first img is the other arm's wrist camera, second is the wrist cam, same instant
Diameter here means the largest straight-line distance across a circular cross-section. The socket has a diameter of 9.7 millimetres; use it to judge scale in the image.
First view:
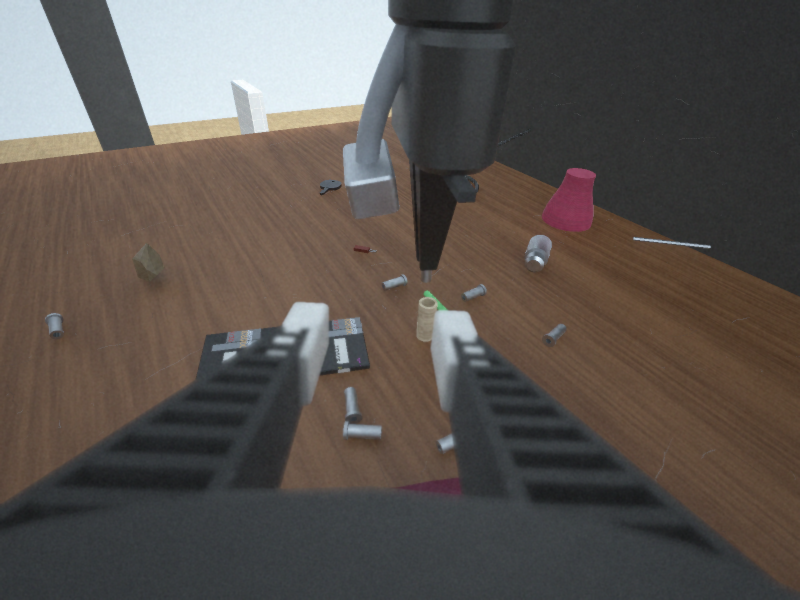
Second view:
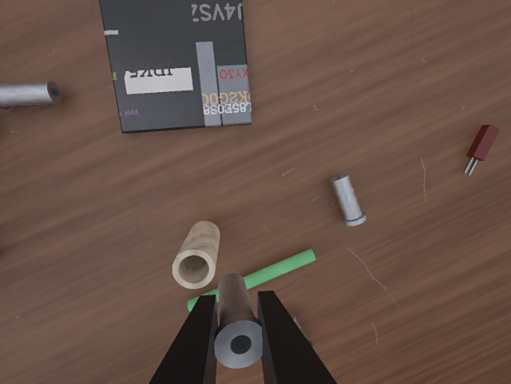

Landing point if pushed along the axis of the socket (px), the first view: [424, 292]
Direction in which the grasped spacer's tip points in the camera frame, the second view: [-0.18, -0.16, 0.97]

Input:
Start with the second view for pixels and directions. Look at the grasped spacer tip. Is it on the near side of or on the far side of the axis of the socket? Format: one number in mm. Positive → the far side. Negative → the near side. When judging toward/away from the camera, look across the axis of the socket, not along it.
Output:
-2.5

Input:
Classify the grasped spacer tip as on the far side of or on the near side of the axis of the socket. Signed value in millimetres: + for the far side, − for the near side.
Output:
-2.5
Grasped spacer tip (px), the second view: [231, 286]
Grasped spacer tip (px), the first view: [425, 280]
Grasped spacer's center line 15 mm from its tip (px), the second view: [237, 322]

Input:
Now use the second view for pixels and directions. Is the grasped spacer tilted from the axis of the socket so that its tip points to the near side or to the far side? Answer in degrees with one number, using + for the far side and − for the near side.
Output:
1
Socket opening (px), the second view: [193, 269]
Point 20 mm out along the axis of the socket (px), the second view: [180, 309]
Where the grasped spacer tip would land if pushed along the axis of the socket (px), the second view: [231, 266]
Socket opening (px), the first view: [428, 302]
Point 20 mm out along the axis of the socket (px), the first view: [430, 280]

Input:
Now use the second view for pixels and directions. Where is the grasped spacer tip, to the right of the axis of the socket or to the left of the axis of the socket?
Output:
Right

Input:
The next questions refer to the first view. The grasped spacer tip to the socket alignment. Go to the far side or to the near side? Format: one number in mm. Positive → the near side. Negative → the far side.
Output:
11.7

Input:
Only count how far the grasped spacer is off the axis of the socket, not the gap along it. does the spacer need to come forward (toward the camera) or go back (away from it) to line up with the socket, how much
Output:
forward, 11.7 mm
